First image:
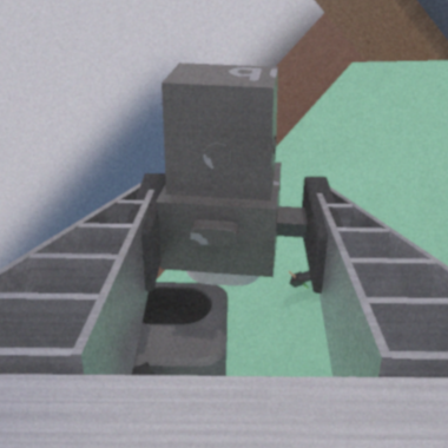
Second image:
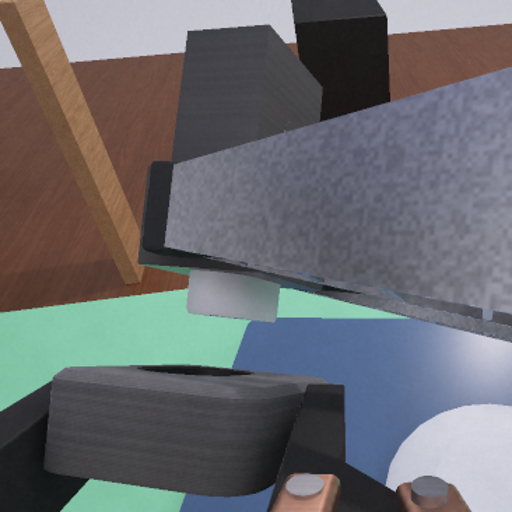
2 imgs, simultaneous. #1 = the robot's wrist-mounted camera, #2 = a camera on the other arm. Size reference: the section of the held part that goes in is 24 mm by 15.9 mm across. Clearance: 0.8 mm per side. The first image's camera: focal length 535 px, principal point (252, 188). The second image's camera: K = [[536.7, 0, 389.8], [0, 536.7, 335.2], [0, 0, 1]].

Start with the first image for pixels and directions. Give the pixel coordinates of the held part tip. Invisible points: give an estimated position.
(224, 270)
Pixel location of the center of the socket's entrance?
(169, 304)
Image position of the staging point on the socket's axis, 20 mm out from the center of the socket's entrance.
(167, 250)
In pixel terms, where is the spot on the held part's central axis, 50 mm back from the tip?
(223, 114)
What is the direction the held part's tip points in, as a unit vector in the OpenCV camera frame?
[-0.02, 0.89, 0.45]
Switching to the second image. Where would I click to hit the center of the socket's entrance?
(199, 370)
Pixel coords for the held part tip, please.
(233, 318)
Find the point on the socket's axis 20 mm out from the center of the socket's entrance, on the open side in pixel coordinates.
(209, 272)
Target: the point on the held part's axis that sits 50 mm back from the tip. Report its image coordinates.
(255, 106)
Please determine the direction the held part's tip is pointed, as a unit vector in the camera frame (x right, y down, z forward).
[-0.10, 0.99, -0.01]
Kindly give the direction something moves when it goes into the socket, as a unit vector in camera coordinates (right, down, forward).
[-0.09, 1.00, -0.02]
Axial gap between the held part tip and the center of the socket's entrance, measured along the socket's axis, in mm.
11.7 mm
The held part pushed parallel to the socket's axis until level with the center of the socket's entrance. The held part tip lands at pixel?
(228, 368)
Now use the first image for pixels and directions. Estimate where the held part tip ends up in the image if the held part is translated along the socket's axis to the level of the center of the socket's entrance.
(224, 300)
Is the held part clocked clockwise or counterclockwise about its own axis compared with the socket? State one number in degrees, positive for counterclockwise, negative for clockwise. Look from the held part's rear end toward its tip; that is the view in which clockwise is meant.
-6.4
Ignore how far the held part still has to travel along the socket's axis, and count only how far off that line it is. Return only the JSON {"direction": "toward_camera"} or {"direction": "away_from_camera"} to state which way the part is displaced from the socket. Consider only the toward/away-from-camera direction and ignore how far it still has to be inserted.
{"direction": "away_from_camera"}
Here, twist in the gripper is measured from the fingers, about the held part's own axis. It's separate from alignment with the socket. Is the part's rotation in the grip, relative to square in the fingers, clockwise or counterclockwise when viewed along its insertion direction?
Clockwise
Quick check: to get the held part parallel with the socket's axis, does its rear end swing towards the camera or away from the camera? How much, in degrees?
away, 0.8°
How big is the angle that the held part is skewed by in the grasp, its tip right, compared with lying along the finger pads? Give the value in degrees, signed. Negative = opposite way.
0.7
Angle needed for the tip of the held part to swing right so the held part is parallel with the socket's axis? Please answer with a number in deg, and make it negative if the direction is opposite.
-0.8
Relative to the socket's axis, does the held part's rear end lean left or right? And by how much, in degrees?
left, 0.8°
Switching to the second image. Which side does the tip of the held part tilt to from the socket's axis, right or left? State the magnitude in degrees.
left, 0.4°
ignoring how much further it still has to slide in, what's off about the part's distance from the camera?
it's too far
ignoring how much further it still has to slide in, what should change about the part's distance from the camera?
make it closer
